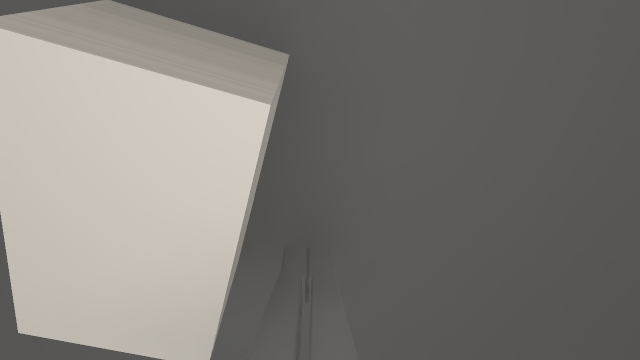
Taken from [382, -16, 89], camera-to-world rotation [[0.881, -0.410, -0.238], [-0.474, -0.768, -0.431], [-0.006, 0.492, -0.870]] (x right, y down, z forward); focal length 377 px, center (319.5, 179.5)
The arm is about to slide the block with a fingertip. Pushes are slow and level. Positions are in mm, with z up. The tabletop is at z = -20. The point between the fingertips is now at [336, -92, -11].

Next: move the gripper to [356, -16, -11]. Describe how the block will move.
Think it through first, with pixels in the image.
The push goes from [308, 258] to [228, 21].
In the image, it goes mostly up.
The center of mass is at [159, 188]. Projected to the push's height, it's at [175, 166].
The push's line passes right of the center of mass.
Pushing up, right of the center of mass, turns it counterclockwise.
Answer: It slides, and turns counterclockwise by about 25° (seen from above).
